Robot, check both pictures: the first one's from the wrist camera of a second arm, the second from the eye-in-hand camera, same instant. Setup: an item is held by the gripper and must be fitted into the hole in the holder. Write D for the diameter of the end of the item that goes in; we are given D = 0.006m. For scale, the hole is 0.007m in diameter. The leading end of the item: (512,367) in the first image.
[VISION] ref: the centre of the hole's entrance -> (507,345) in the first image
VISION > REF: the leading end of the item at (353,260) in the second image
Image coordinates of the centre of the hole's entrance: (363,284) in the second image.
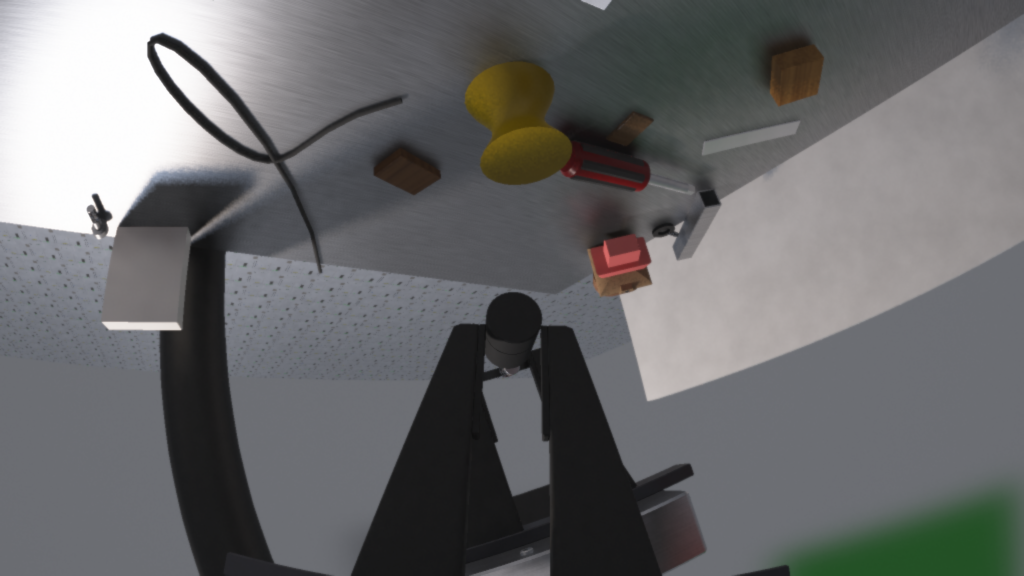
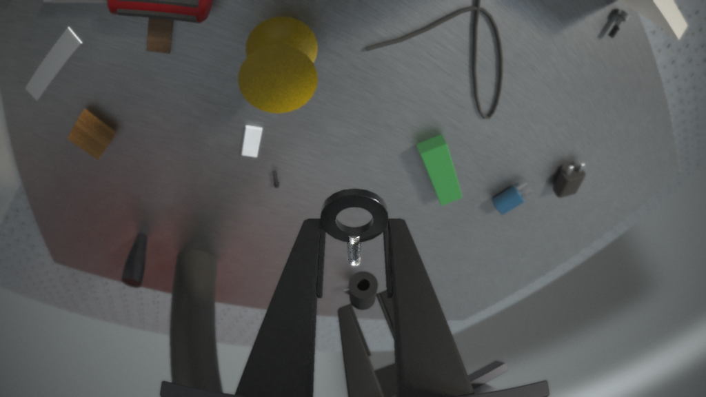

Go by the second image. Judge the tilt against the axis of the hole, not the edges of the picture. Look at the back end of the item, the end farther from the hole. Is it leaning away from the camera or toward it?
Away
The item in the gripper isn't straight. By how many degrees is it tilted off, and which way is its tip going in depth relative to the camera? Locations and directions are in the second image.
13°, tip toward the camera
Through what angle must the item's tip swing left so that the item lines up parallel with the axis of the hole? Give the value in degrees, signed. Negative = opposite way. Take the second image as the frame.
0
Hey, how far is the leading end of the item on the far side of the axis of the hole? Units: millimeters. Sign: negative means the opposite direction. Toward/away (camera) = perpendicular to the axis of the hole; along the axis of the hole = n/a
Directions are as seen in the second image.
0.5
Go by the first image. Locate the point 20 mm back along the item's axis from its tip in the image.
(503,370)
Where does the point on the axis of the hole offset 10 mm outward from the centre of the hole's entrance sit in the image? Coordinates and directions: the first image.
(504,355)
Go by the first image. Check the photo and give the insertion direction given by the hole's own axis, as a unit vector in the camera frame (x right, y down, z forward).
[0.09, -0.45, -0.89]
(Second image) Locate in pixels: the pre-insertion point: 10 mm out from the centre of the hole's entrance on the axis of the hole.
(363,278)
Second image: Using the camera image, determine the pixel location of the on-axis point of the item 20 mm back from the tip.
(354,230)
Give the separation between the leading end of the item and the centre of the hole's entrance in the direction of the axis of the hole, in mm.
30.4
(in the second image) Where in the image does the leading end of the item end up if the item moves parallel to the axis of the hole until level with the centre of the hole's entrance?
(354,283)
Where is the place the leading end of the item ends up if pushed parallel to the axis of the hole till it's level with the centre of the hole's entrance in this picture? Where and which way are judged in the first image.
(520,340)
